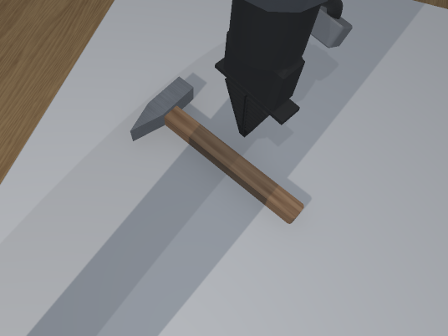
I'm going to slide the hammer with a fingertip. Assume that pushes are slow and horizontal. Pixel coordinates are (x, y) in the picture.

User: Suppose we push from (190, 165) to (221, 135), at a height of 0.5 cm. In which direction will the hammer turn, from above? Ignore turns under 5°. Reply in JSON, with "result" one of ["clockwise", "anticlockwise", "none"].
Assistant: {"result": "anticlockwise"}
